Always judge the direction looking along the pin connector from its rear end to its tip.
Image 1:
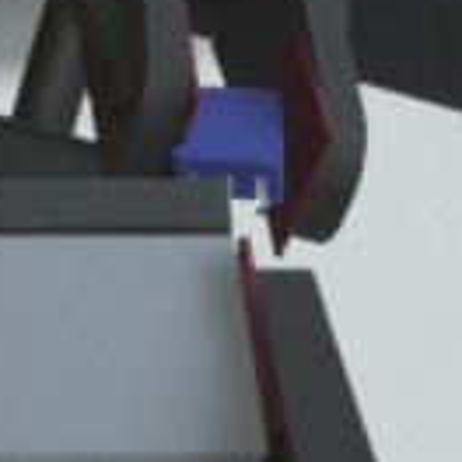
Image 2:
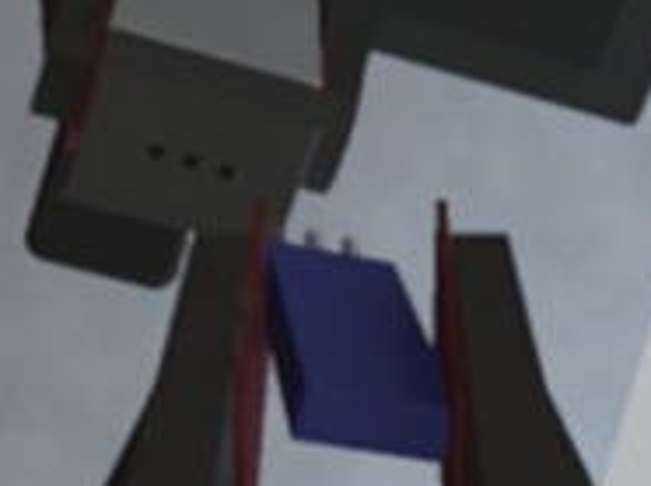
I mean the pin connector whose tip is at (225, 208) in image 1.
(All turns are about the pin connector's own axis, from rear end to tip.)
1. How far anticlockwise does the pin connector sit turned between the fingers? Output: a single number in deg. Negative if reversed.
-15
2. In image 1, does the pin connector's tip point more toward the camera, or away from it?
toward
